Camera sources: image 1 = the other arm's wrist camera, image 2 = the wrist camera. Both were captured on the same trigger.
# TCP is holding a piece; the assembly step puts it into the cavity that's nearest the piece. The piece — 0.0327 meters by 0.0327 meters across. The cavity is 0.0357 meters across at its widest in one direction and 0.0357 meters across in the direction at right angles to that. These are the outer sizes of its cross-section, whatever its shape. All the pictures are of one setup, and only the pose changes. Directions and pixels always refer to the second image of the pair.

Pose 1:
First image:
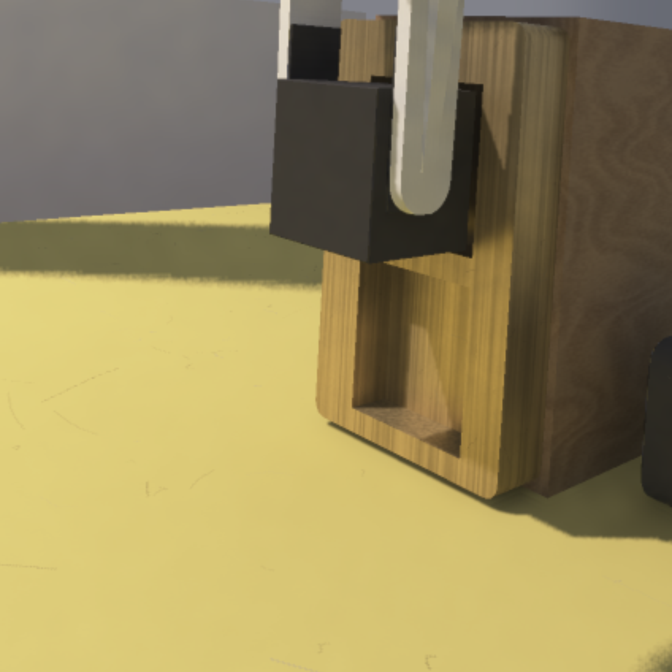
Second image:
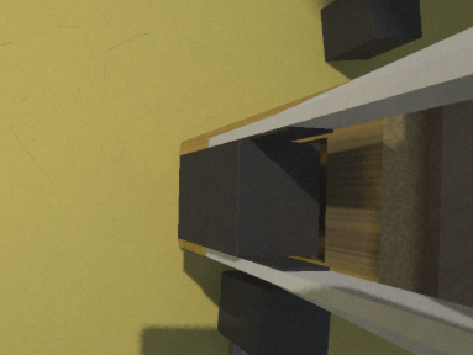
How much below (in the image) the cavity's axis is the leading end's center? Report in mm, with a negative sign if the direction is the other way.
0.0

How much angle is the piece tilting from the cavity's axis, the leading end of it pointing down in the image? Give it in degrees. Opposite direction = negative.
0

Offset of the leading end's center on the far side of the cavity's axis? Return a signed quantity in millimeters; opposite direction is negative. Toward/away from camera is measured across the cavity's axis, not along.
0.0
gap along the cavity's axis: 0.1 mm

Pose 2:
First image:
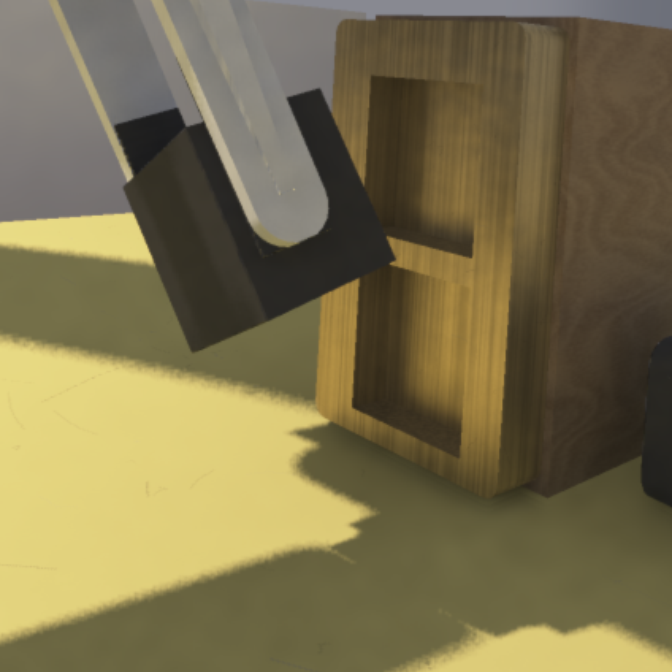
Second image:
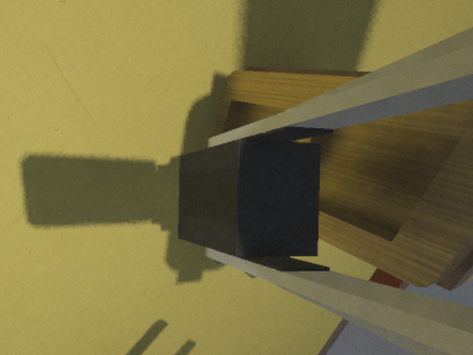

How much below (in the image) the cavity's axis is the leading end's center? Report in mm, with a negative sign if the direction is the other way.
3.8

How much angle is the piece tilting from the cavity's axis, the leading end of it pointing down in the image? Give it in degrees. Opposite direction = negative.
10

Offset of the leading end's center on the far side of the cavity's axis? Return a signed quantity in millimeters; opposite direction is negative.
8.7
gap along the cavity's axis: 32.8 mm

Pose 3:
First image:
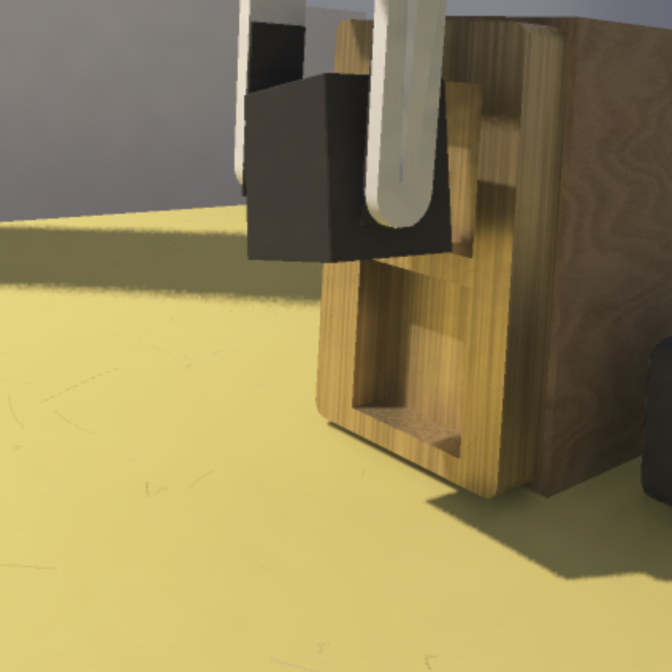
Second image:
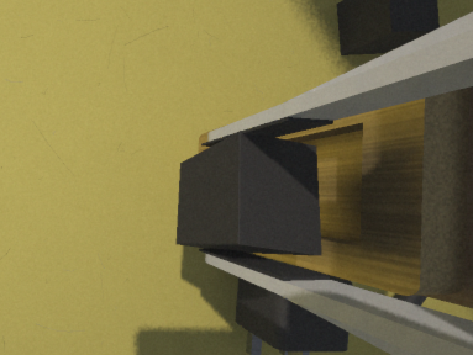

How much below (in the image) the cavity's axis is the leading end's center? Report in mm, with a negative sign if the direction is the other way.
7.4

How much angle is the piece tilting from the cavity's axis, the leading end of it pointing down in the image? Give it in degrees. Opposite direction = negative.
8

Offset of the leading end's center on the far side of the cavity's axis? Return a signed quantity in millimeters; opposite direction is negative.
0.3
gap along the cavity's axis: 11.5 mm

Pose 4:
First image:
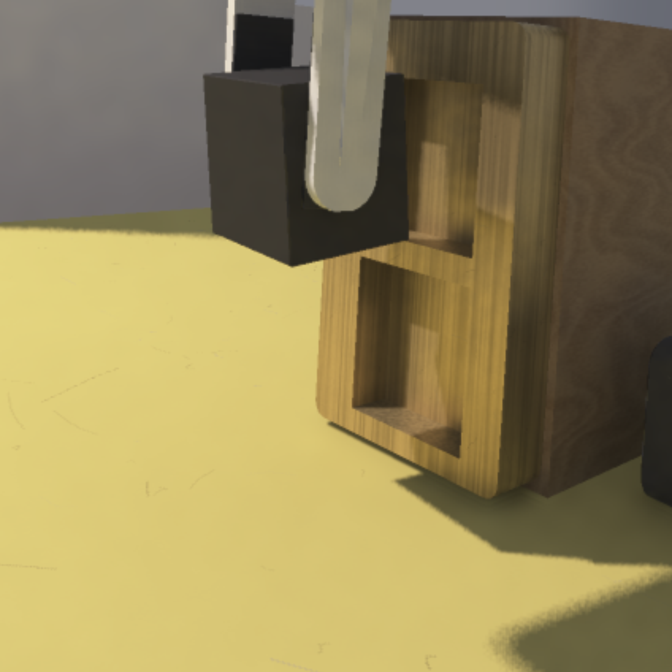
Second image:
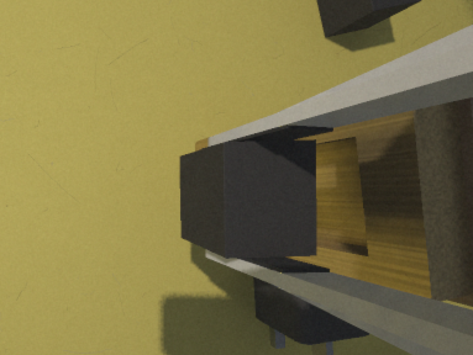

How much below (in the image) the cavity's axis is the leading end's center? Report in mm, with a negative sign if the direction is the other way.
-1.5

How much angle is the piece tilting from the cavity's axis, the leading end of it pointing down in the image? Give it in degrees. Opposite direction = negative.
7

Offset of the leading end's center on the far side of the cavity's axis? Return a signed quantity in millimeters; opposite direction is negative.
-3.4
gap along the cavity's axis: 14.6 mm

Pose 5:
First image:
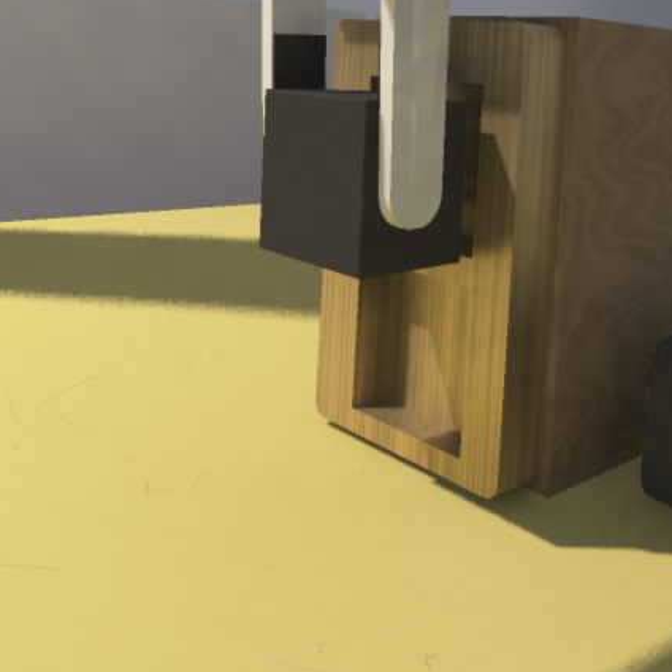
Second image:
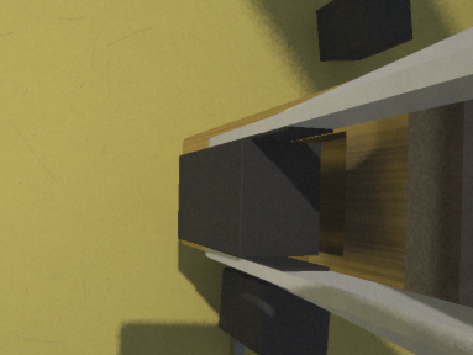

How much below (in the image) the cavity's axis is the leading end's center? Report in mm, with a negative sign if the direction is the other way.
1.8

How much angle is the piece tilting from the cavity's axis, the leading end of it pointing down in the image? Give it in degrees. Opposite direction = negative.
0

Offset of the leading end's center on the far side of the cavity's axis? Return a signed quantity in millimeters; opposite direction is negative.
1.8
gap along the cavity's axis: 3.9 mm
